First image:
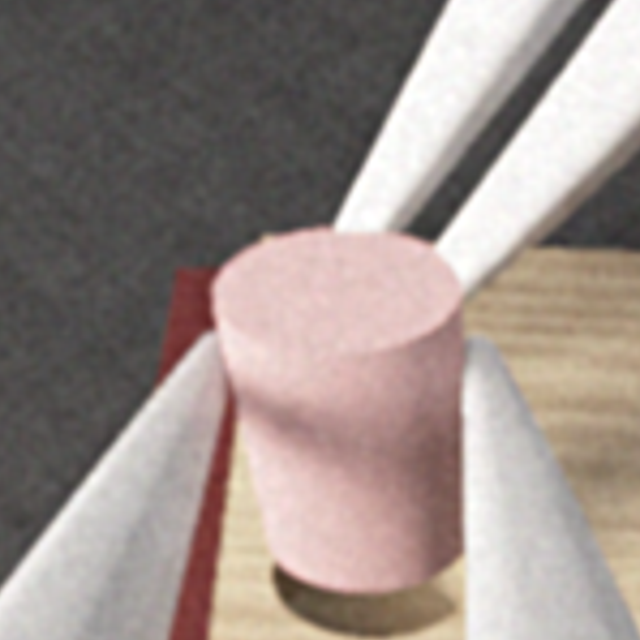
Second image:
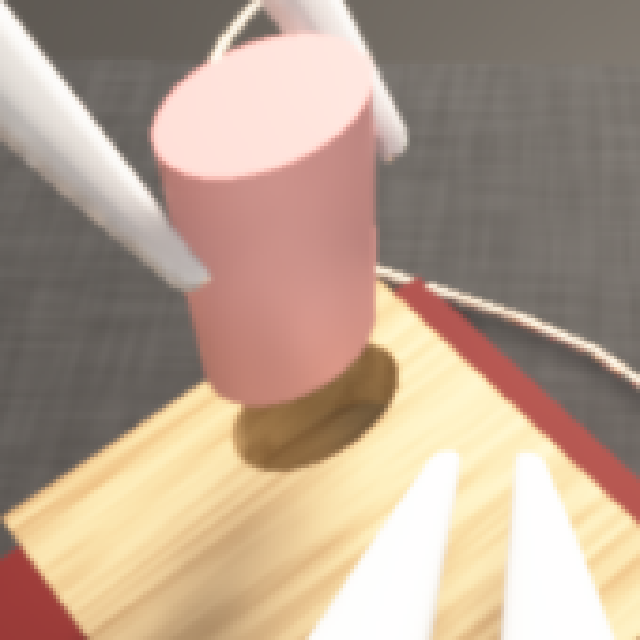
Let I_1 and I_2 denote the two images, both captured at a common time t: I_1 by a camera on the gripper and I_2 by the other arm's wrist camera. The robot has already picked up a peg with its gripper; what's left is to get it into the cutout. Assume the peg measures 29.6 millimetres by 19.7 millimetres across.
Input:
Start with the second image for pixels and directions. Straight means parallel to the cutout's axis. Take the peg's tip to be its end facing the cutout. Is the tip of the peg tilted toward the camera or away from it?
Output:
away
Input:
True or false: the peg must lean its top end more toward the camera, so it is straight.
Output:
False
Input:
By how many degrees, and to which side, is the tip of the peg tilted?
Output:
5° to the left
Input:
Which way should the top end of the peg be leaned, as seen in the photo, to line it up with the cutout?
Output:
Left
